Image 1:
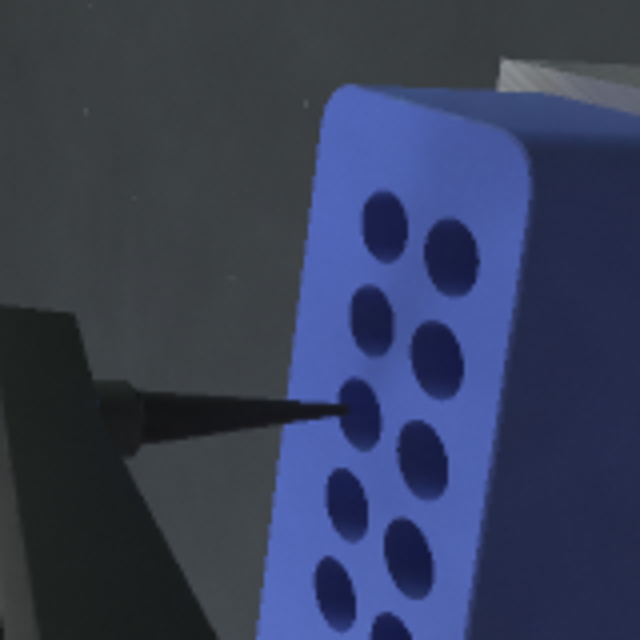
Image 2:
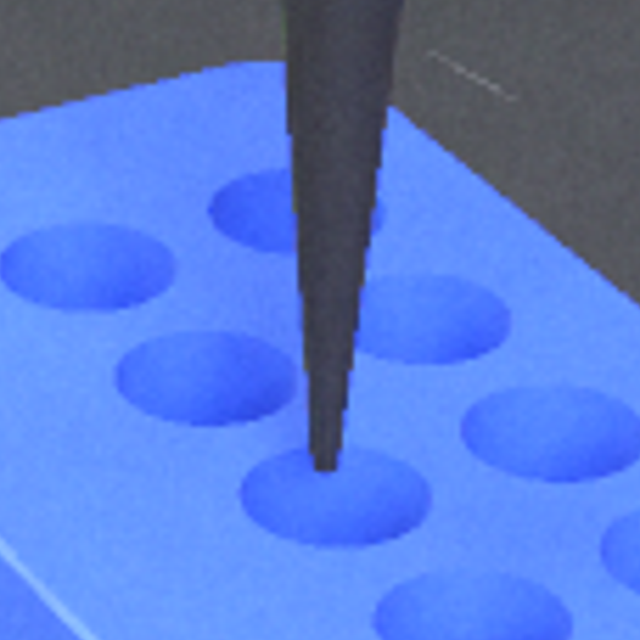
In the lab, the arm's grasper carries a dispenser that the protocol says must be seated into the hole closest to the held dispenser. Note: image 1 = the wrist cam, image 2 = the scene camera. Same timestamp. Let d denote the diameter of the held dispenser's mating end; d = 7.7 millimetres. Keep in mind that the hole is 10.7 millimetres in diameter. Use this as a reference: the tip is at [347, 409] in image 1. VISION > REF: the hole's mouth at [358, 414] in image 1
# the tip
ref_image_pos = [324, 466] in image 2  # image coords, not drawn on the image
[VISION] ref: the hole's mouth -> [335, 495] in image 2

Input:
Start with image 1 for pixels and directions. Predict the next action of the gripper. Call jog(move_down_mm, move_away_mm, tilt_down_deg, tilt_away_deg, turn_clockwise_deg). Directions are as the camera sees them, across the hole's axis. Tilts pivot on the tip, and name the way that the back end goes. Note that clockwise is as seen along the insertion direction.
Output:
jog(0.7, -0.1, 0, 0, 0)
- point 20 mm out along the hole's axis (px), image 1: [239, 419]
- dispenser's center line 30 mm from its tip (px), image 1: [164, 417]
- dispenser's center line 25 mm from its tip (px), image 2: [338, 66]
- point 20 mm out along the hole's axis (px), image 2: [347, 180]
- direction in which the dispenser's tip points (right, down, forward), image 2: [-0.03, 0.87, 0.49]
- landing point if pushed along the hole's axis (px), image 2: [324, 492]
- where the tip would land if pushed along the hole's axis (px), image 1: [357, 409]
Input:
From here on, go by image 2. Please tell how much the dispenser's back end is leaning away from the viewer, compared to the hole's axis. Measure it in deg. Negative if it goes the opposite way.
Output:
0
